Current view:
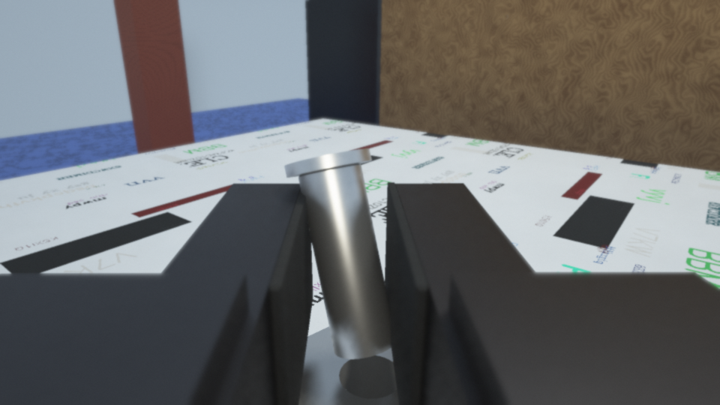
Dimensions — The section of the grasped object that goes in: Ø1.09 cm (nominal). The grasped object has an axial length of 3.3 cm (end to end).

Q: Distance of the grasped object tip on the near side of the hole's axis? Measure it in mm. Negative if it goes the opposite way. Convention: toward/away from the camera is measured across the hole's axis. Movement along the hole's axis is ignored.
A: 0
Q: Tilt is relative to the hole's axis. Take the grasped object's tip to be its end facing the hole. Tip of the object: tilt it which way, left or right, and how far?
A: 12° to the left
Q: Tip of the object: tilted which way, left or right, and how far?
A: 12° to the right
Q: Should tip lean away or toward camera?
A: away
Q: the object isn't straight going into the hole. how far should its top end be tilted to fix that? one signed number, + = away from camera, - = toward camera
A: -16°
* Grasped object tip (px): (365, 345)
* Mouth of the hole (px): (370, 375)
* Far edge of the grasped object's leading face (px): (367, 334)
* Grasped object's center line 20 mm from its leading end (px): (342, 232)
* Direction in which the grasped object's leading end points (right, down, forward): [0.20, 0.98, 0.04]
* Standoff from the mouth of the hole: 6 mm
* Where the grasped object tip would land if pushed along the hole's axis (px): (364, 373)
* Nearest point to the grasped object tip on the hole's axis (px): (370, 346)
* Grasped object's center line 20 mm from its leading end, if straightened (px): (366, 239)
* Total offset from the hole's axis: 1 mm
